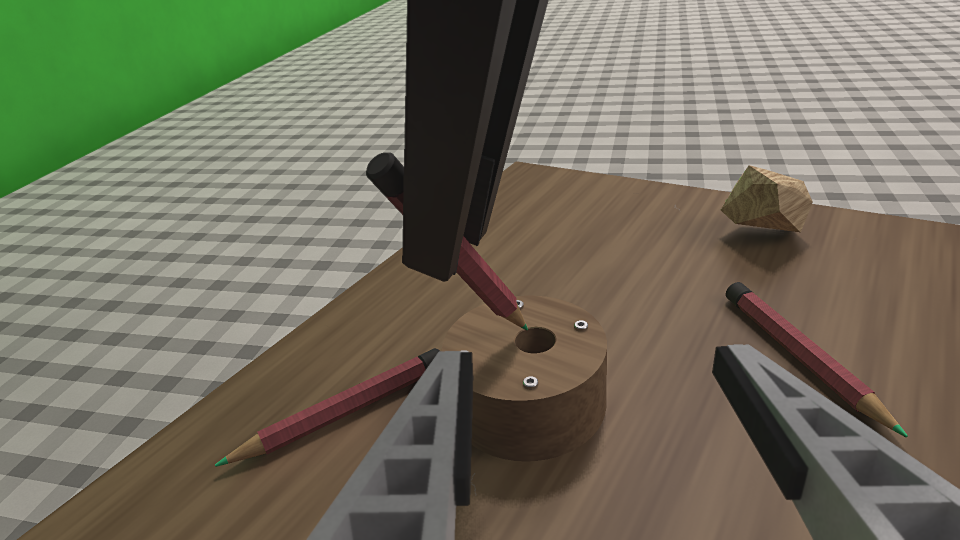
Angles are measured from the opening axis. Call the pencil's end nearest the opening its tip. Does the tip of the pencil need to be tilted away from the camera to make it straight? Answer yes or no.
no

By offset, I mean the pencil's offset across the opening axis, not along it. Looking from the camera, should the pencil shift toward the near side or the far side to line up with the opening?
Near side

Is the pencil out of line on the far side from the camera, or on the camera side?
On the far side from the camera, 5.1 mm.

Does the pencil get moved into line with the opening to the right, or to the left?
right

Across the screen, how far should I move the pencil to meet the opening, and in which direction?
2.9 mm to the right

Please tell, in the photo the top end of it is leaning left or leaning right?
left
